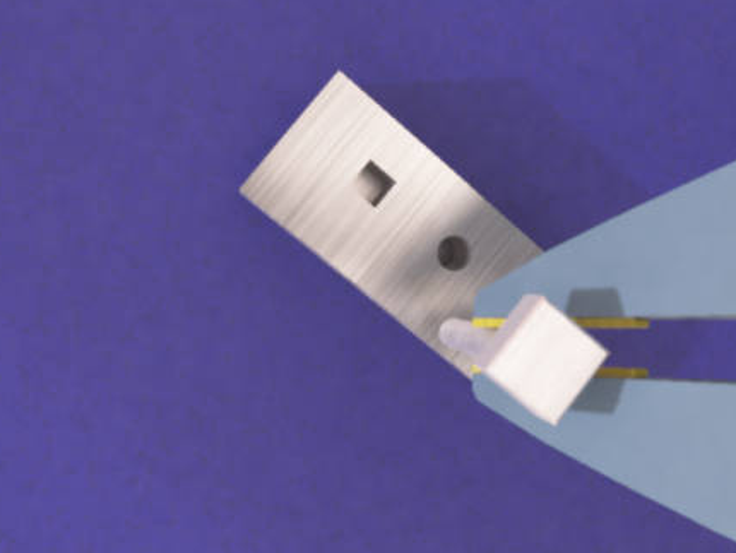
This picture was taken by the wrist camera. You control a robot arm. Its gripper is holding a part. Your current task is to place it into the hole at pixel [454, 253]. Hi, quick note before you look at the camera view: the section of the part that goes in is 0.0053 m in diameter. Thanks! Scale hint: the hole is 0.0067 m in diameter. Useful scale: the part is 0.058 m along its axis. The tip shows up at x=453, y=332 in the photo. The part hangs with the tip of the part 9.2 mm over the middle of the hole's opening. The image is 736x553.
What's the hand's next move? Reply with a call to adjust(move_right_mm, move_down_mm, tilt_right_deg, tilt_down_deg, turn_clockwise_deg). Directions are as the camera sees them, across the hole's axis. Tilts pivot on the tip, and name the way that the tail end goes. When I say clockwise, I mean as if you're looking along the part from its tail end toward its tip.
adjust(2.3, -14.0, 0, 3, 0)
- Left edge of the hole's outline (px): x=436, y=253
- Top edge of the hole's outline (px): x=454, y=235
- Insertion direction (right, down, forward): [-0.26, -0.11, 0.96]
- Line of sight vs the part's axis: 12 degrees
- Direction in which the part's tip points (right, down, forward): [-0.26, -0.06, 0.96]
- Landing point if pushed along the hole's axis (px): x=442, y=327
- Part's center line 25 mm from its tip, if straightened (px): x=486, y=350
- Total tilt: 3 degrees
